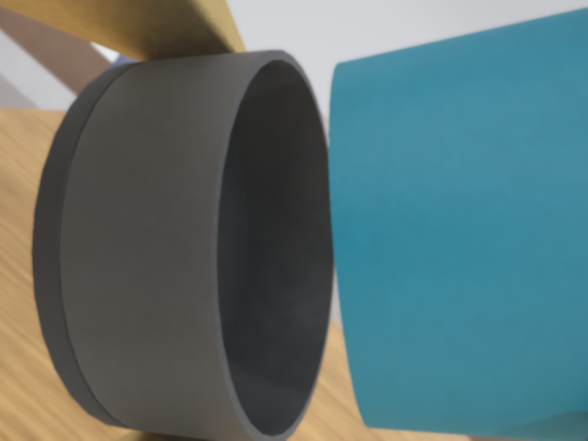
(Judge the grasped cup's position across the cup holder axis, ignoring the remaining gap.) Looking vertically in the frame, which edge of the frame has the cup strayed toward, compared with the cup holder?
The top edge

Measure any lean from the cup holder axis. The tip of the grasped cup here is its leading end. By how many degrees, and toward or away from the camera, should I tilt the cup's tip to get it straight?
5 degrees, away from the camera.

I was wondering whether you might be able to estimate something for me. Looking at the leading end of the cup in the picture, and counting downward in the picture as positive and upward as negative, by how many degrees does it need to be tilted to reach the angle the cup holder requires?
-5°

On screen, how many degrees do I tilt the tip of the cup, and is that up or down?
5°, up
